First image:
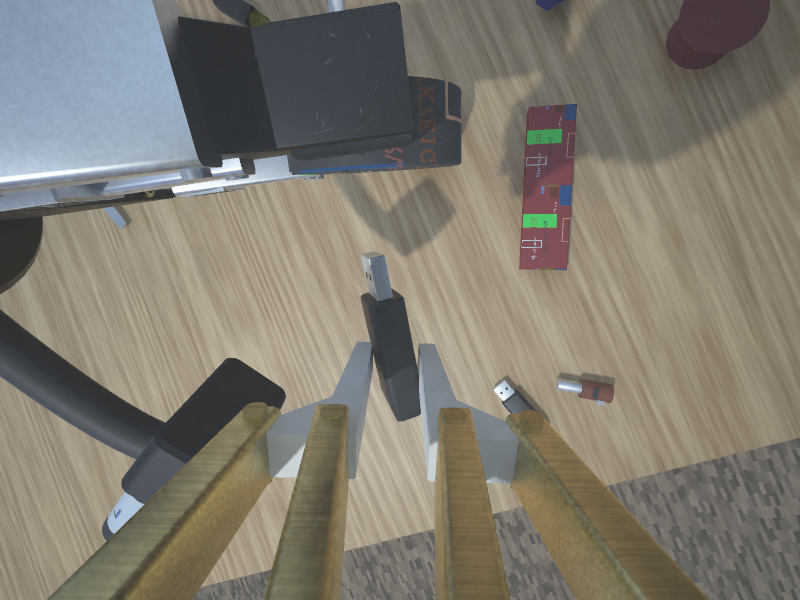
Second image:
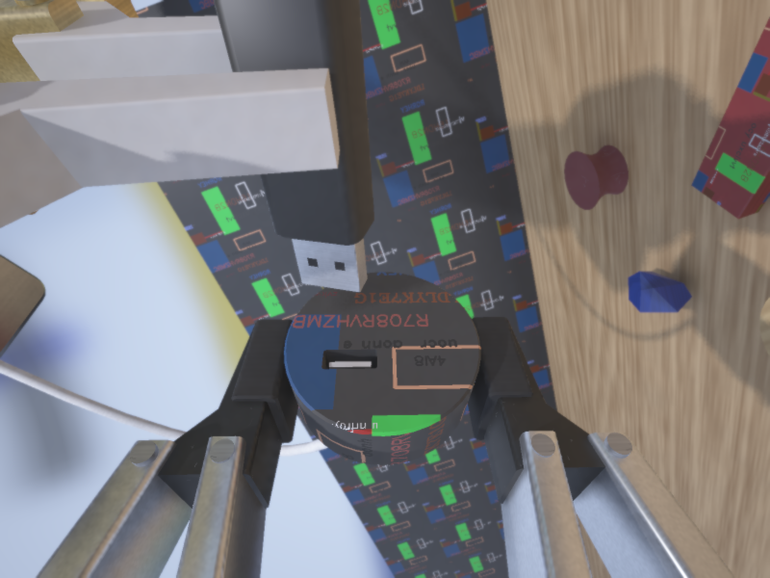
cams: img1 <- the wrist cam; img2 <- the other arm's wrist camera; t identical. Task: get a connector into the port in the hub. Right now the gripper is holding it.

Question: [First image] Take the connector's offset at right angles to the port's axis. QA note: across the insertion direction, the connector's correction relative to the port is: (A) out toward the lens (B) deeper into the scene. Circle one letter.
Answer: B
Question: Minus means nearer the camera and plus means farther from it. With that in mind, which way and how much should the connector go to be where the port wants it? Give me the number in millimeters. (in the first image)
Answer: +1.9 mm
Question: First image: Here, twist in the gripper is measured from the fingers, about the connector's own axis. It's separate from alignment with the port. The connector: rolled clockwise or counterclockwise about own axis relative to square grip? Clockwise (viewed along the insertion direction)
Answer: Clockwise
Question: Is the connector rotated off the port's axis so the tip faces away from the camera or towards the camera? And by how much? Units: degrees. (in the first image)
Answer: 3.2° away
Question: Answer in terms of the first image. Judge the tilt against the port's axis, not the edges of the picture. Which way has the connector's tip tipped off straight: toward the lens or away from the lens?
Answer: Away from the lens, by 3.2°.
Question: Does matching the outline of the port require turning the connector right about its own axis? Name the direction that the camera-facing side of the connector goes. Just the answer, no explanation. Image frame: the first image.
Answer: No
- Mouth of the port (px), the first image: (352, 170)
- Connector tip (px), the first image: (372, 254)
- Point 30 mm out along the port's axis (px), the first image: (362, 281)
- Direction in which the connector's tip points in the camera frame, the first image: [-0.19, -0.94, -0.27]
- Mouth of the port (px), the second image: (350, 359)
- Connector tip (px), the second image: (334, 281)
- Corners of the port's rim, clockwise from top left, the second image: (323, 349), (377, 349), (377, 368), (321, 369)
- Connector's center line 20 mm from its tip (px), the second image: (318, 183)
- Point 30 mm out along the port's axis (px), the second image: (337, 263)
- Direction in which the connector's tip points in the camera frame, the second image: [0.04, 0.77, 0.63]
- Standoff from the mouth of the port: 22.1 mm
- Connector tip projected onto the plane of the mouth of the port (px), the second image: (344, 346)
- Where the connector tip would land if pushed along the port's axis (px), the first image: (365, 169)
